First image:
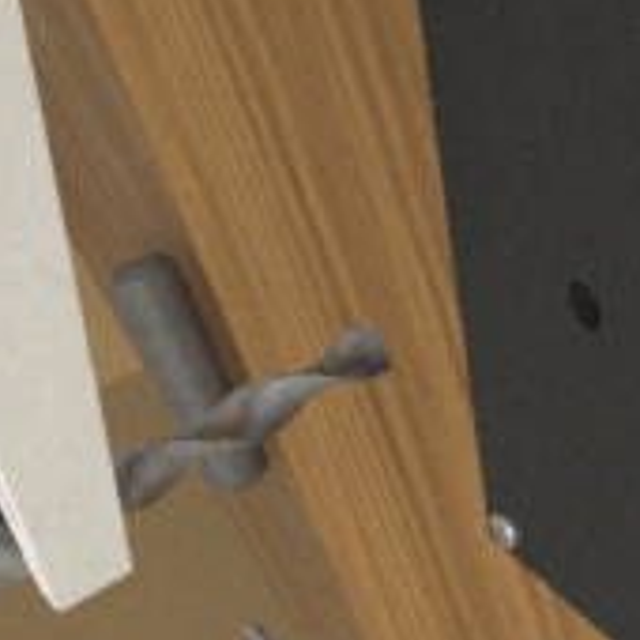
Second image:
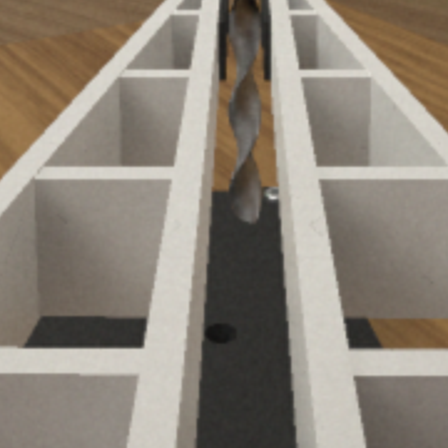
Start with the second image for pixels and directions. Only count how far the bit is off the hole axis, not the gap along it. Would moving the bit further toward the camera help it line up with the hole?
No

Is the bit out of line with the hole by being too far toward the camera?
Yes

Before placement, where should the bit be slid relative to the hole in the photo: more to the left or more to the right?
It should be slid more to the left.

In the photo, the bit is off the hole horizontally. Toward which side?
The right side
